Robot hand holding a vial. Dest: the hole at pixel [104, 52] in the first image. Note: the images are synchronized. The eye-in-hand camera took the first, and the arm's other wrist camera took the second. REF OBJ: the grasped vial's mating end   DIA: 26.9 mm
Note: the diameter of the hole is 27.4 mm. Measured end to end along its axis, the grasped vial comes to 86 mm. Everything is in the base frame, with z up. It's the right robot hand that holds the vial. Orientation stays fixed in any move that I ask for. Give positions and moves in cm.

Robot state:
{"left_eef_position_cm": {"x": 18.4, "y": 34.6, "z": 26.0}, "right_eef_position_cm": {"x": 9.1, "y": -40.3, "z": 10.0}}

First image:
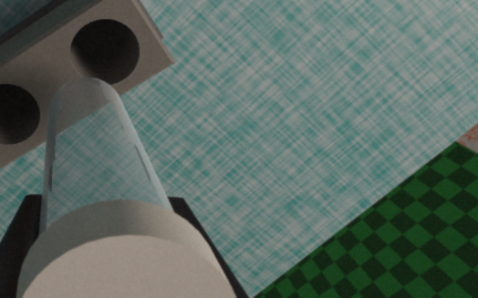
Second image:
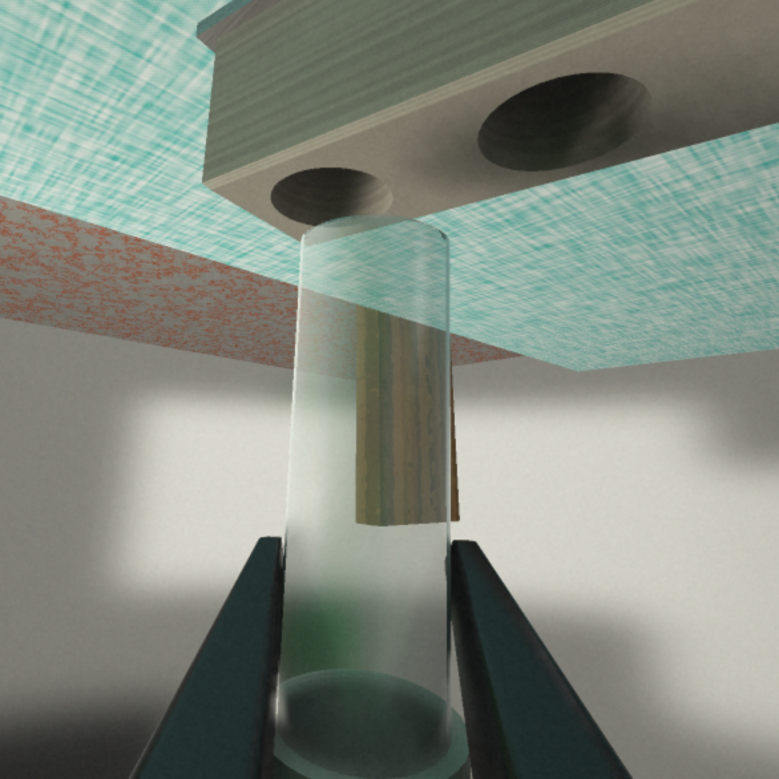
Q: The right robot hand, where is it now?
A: {"x": 9.1, "y": -40.3, "z": 10.0}
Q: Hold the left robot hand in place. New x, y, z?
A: {"x": 18.4, "y": 34.6, "z": 26.0}
